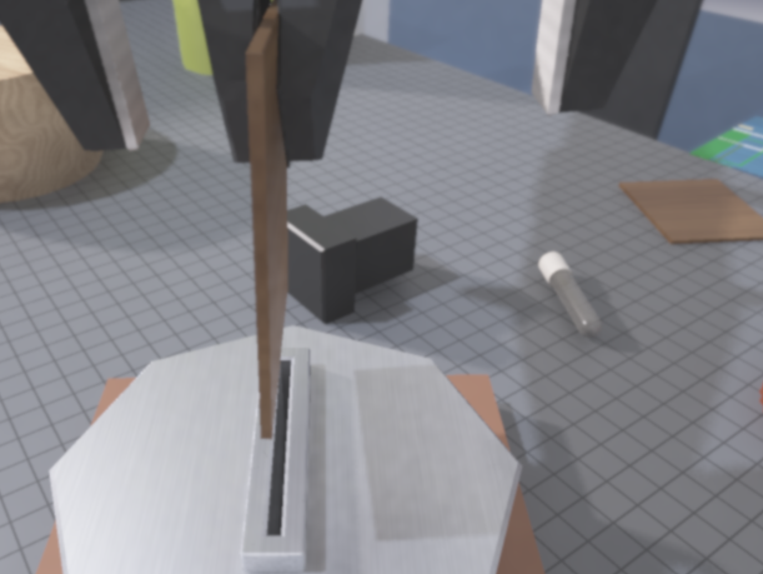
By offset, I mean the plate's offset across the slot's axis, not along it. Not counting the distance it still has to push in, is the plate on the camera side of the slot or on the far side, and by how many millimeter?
On the far side, 2.7 mm.

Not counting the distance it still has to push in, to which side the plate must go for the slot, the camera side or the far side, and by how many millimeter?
To the camera side, 2.7 mm.

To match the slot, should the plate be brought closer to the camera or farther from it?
Closer

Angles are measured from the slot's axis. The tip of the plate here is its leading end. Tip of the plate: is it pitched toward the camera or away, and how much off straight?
Toward, 4°

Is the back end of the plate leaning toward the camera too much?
No

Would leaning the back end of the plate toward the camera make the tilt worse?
No

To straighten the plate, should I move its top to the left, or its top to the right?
Top to the left

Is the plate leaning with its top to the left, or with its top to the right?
Top to the right

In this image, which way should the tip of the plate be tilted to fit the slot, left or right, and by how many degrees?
Right, 3 degrees
